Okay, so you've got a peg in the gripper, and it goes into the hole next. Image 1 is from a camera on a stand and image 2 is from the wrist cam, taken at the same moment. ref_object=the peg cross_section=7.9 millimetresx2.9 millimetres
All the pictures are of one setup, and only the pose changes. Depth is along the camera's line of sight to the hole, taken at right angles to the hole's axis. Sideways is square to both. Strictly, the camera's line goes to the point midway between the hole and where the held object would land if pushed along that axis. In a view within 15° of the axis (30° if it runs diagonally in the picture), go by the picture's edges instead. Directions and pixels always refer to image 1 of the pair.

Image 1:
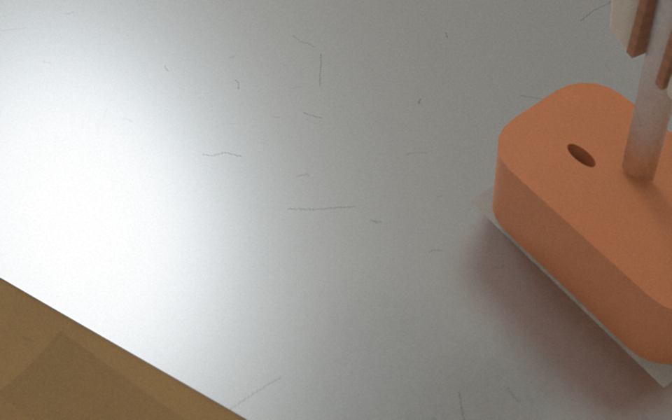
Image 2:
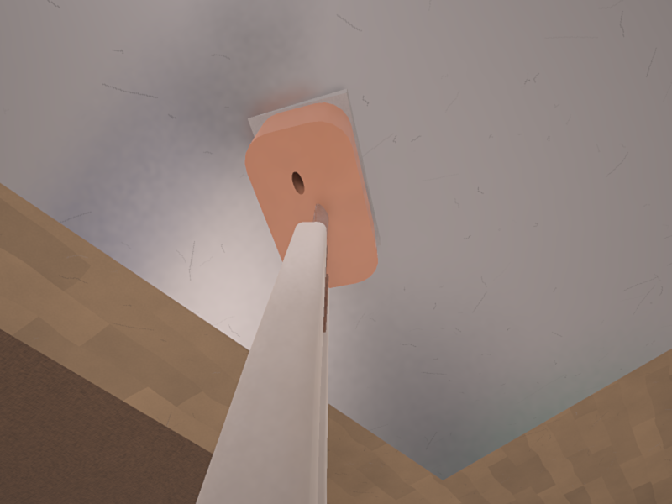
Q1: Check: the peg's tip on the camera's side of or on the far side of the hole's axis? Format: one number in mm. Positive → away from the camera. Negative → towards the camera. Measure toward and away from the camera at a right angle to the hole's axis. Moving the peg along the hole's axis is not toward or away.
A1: -2.2

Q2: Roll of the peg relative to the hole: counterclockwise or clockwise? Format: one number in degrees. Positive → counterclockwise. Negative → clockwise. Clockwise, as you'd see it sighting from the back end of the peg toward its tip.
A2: 15

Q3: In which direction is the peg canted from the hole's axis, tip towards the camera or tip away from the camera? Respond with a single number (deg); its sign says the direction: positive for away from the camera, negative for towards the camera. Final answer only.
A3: -2

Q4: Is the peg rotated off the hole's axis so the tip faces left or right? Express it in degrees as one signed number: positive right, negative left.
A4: 3

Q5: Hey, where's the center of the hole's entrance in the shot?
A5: (581, 155)

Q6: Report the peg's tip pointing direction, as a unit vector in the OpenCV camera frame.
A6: [0.13, 0.59, 0.79]

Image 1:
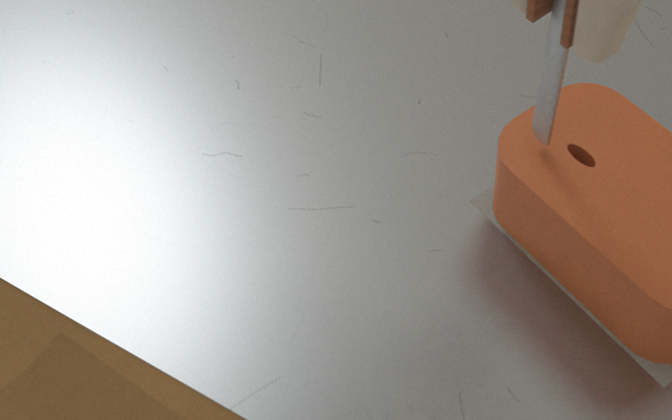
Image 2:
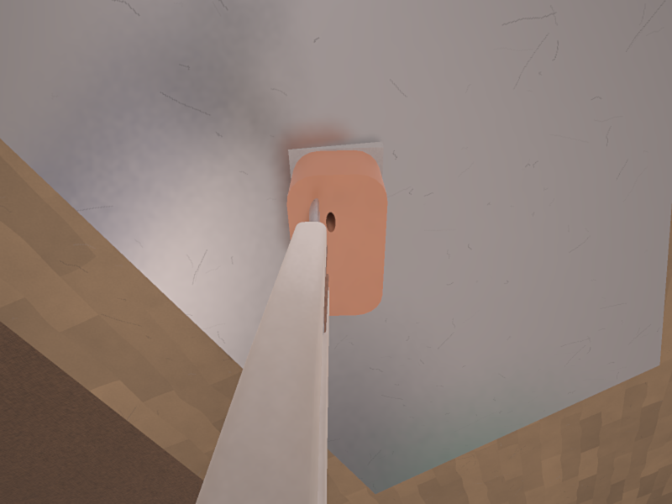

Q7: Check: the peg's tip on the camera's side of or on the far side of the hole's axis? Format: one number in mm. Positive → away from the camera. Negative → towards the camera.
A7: 0.7

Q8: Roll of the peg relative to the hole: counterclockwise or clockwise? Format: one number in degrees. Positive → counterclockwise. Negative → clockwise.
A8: -18

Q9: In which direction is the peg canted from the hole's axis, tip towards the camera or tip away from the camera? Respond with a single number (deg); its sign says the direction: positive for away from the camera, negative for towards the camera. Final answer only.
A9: -2

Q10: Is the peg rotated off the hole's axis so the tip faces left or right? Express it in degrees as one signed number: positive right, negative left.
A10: -1

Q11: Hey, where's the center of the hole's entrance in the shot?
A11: (581, 155)

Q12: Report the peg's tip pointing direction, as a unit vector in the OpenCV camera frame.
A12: [0.07, 0.59, 0.81]

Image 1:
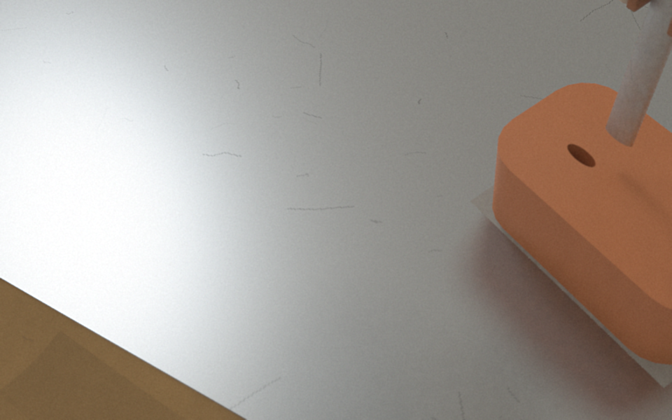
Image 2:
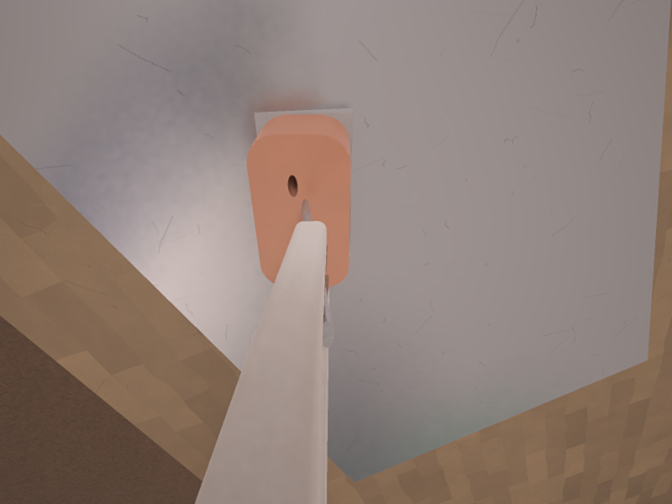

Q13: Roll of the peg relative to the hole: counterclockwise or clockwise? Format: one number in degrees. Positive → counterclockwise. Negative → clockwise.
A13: -1

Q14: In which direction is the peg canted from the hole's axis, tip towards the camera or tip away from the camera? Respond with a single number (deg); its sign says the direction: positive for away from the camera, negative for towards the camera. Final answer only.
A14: -8

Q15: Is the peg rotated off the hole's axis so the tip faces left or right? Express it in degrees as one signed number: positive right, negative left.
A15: -4

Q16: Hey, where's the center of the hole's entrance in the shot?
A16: (581, 155)

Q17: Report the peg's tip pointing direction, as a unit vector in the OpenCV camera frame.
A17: [-0.02, 0.65, 0.76]

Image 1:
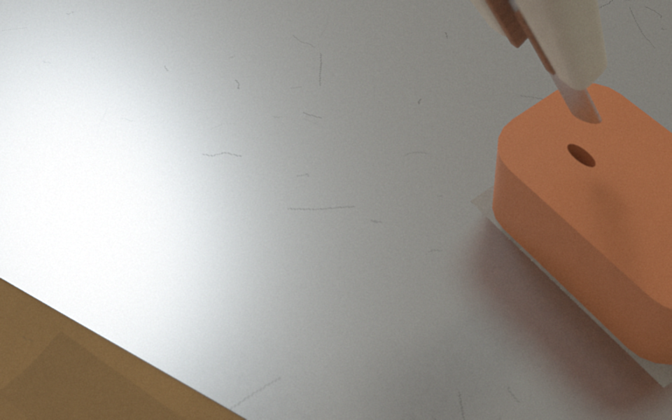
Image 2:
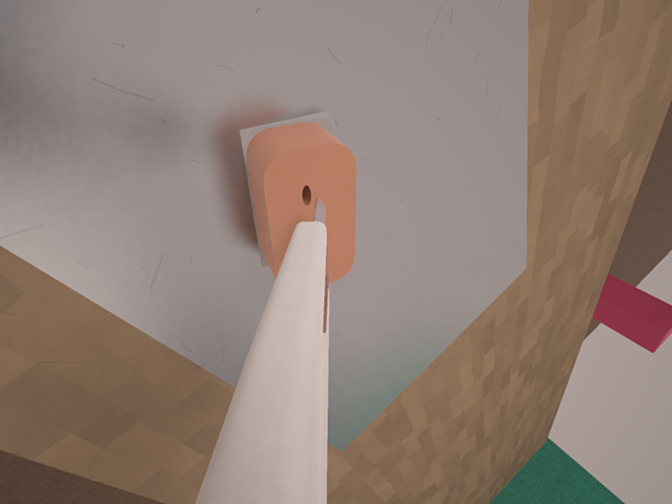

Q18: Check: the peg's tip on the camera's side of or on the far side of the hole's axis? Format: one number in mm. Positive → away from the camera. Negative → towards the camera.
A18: 1.3

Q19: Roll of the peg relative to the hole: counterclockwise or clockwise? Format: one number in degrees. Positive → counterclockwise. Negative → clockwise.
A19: 14

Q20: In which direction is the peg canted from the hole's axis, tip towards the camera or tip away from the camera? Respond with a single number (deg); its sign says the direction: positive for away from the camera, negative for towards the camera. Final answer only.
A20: 19

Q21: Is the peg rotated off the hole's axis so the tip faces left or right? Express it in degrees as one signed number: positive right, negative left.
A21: 17

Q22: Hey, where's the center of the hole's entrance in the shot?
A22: (581, 155)

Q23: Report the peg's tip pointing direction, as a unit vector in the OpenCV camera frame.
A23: [0.46, 0.32, 0.83]

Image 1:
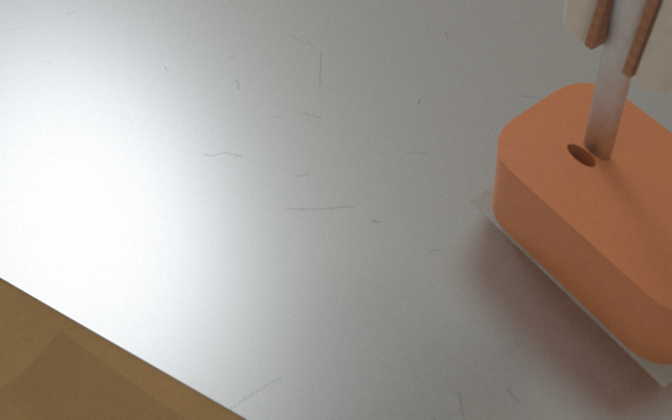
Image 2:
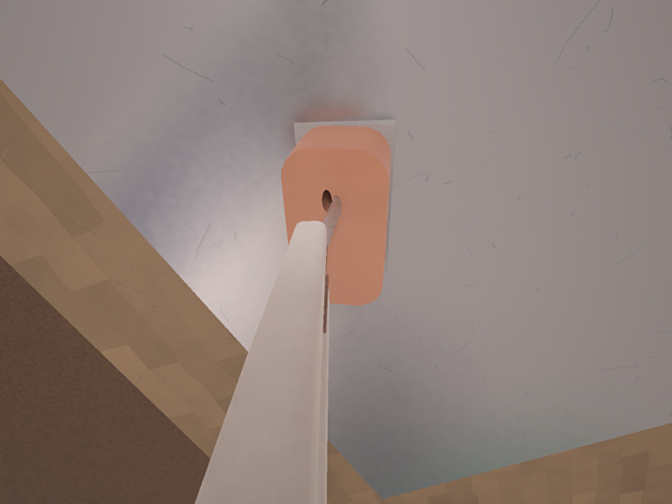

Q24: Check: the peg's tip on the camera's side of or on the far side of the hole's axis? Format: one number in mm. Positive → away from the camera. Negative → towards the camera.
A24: 2.2

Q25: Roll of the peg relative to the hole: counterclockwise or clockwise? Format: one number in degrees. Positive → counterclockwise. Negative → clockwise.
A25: 4

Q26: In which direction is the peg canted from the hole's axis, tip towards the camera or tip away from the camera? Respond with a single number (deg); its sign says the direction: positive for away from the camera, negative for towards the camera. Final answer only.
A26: 2

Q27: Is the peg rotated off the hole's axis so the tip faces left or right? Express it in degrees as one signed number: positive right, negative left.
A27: 0

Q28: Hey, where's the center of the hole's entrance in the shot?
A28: (581, 155)

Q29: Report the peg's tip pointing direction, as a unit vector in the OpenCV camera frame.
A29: [0.12, 0.53, 0.84]

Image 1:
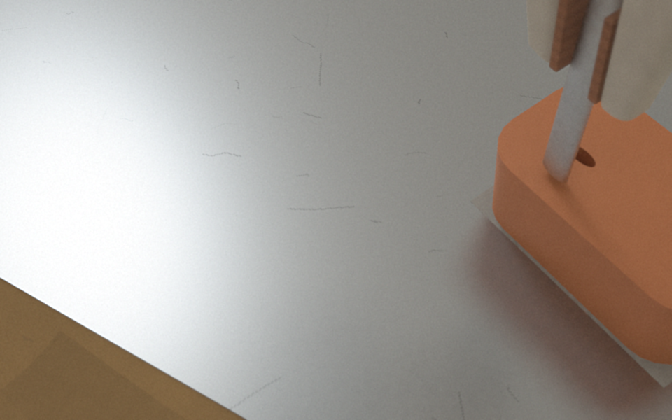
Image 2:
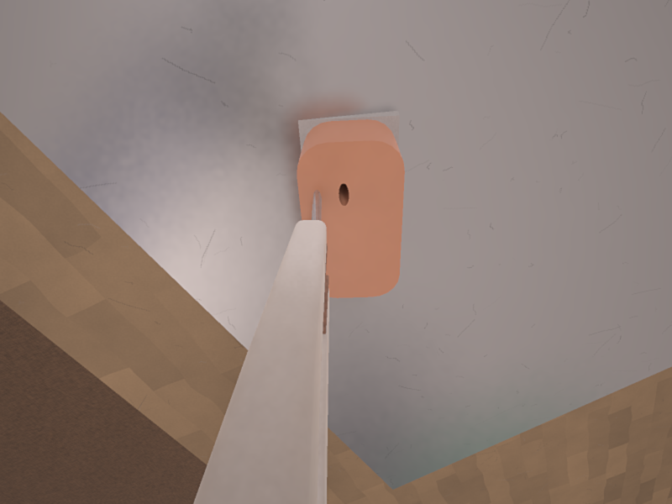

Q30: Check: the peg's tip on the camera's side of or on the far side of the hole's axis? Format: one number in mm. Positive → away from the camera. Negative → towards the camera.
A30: -7.6

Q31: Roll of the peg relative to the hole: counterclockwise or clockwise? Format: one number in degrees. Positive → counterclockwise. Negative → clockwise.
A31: -2

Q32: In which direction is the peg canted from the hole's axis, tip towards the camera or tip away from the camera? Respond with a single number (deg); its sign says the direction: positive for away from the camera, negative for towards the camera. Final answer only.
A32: 1

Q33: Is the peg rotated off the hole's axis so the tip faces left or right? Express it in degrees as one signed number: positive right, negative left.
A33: -4

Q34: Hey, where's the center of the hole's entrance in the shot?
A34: (581, 155)

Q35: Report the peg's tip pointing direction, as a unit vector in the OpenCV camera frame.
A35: [0.04, 0.53, 0.84]
